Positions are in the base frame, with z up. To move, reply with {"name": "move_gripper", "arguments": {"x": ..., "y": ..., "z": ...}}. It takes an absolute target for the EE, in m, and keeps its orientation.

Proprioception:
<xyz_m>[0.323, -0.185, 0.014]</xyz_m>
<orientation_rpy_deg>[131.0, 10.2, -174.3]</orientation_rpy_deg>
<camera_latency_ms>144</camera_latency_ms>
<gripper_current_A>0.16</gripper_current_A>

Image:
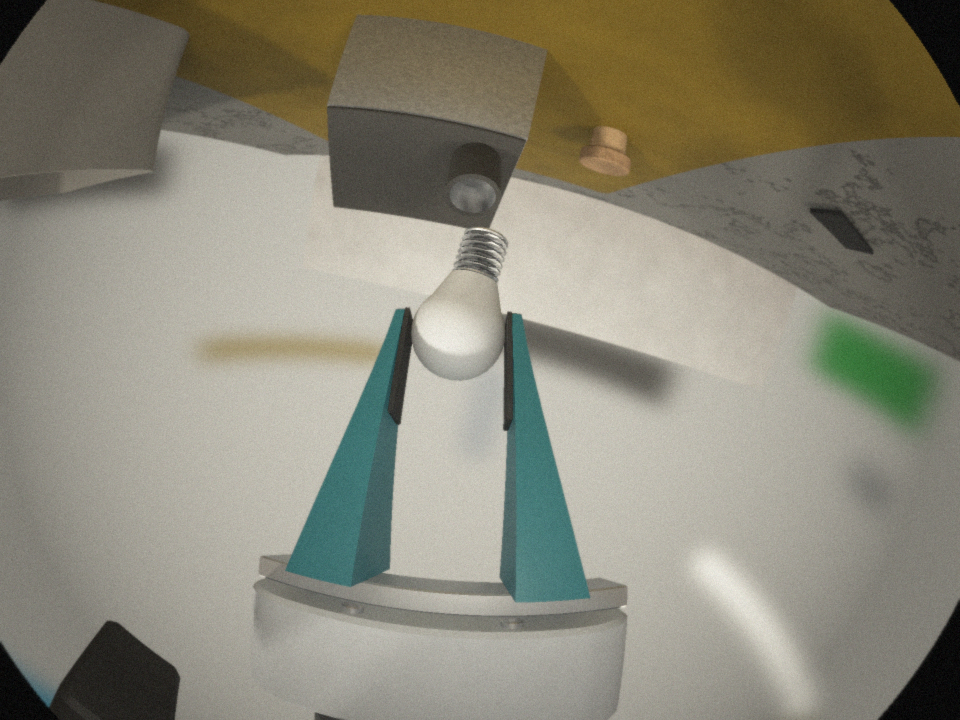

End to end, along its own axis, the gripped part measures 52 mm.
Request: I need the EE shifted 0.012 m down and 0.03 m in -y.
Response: {"name": "move_gripper", "arguments": {"x": 0.323, "y": -0.215, "z": 0.002}}
